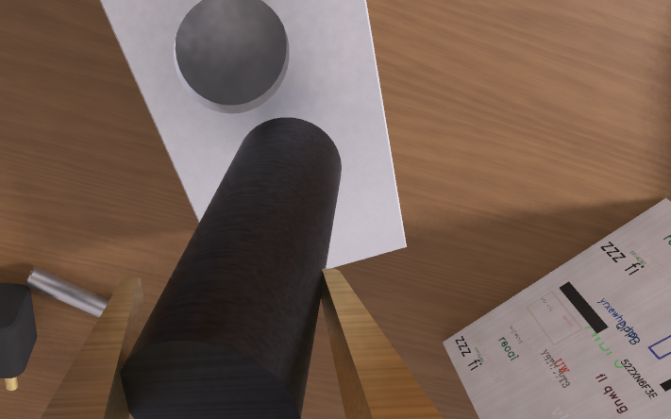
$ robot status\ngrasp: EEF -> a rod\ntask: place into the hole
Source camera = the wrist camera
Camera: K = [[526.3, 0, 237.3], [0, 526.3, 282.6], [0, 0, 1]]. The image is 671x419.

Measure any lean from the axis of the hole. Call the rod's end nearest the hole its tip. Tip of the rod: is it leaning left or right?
Right.
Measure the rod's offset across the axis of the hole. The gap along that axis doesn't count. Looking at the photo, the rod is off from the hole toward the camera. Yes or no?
No
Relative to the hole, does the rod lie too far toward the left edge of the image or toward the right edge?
It lies too far toward the right edge.
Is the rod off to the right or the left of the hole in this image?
The right
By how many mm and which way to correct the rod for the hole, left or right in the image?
7.4 mm left
